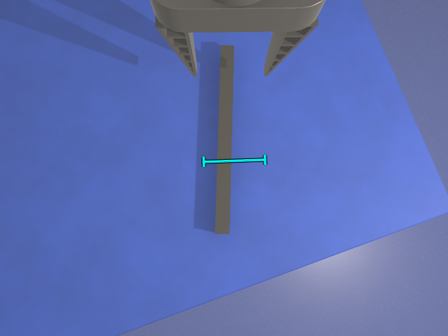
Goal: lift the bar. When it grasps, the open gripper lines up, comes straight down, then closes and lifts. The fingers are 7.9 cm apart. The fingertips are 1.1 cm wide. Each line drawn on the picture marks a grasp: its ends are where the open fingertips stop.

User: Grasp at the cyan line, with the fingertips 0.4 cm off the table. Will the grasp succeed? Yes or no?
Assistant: Yes
